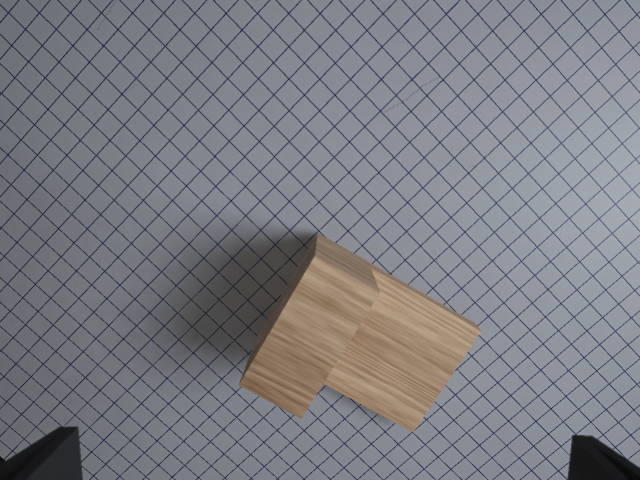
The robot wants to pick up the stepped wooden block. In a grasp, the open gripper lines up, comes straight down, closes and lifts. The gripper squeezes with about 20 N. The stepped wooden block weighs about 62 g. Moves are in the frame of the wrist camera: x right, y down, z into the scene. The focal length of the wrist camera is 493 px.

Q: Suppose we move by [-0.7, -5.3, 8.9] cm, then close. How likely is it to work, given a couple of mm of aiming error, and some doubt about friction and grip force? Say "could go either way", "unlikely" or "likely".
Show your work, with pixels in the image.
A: Open fingertips: [175, 224] and [435, 227]
Their height above the table: 2.5 cm
Way in: clear.
The fingers overlap it by 2.3 cm from their tips.
They meet a corner or a slope.
That's too steep for friction to hold.
Answer: unlikely

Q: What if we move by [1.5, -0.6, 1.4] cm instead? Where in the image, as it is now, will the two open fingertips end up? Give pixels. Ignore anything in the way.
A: [172, 411] and [599, 418]
